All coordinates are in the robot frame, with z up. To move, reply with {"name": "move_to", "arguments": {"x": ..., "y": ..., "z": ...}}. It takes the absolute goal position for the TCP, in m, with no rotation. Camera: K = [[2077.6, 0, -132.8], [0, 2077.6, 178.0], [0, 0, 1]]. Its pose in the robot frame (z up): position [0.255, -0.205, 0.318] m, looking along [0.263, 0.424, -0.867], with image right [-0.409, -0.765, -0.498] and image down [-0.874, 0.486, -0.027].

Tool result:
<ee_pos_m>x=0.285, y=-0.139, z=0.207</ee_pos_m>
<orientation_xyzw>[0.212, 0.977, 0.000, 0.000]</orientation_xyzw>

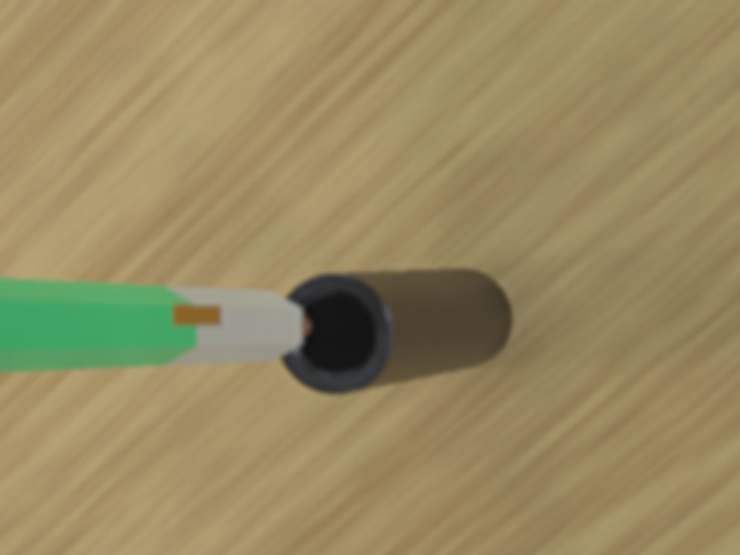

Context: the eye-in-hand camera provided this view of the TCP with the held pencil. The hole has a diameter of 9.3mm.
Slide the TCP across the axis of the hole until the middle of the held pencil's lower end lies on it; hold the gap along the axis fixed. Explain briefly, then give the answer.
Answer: Now at x=0.285, y=-0.139, z=0.207
Move by x=-0.001, y=0.000, z=0.000
x: 0.285 - 0.001 = 0.284
y: -0.139 + 0.000 = -0.139
z: 0.207 + 0.000 = 0.207
Final answer: {"name": "move_to", "arguments": {"x": 0.284, "y": -0.139, "z": 0.207}}
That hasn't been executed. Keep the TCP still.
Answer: {"name": "move_to", "arguments": {"x": 0.285, "y": -0.139, "z": 0.207}}
